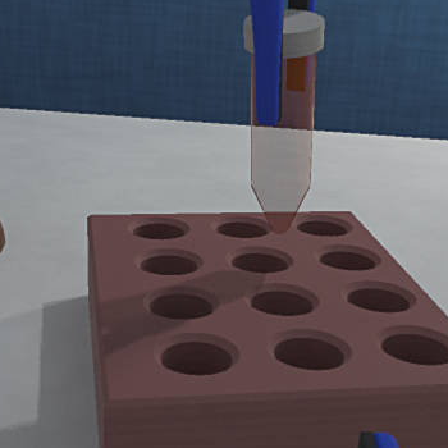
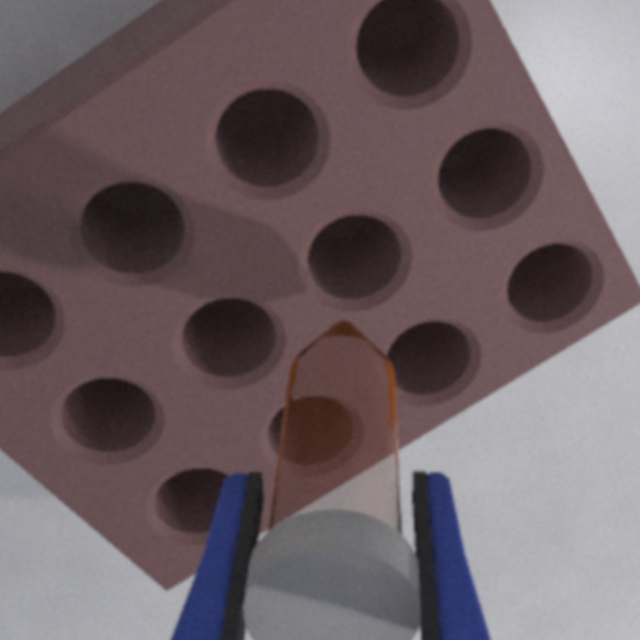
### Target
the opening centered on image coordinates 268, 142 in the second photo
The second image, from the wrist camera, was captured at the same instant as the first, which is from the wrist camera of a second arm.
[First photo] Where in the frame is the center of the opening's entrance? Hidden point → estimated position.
(169, 261)

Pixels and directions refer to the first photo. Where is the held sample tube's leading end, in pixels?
(279, 230)

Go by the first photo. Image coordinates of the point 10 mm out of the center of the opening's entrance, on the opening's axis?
(169, 234)

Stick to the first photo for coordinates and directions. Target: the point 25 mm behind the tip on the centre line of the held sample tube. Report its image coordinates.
(281, 164)

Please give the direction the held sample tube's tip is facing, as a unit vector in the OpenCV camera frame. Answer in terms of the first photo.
[0.04, 0.84, 0.54]

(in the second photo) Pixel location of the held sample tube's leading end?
(343, 330)

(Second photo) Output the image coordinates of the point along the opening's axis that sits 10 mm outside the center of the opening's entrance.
(273, 161)

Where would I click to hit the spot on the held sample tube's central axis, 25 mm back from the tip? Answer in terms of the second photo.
(340, 404)

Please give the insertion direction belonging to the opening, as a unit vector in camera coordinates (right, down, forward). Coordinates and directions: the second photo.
[-0.18, -0.48, 0.86]

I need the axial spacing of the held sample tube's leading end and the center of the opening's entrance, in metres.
0.0142

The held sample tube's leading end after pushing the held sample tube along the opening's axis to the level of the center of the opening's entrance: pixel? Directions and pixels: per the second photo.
(333, 296)

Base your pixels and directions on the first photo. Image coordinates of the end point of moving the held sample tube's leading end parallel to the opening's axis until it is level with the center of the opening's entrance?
(276, 268)

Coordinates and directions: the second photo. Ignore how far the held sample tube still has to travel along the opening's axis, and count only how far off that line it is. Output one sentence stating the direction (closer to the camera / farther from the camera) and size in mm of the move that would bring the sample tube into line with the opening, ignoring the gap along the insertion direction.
Move it 37.4 mm closer to the camera.

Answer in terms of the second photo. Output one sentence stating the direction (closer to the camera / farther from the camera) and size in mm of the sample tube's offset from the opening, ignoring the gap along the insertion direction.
The sample tube is 37.4 mm farther from the camera.

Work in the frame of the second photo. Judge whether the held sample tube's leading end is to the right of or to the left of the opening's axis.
Right

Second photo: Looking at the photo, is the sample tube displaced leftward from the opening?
No

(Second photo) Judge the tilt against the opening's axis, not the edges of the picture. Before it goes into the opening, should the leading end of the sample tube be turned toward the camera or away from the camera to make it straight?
toward

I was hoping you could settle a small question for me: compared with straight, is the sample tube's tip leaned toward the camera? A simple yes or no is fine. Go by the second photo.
No

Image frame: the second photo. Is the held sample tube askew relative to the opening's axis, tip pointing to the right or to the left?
Right

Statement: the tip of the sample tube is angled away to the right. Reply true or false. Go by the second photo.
true

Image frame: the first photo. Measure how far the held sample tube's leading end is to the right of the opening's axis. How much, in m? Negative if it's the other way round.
0.0376

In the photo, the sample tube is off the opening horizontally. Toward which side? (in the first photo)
The right side
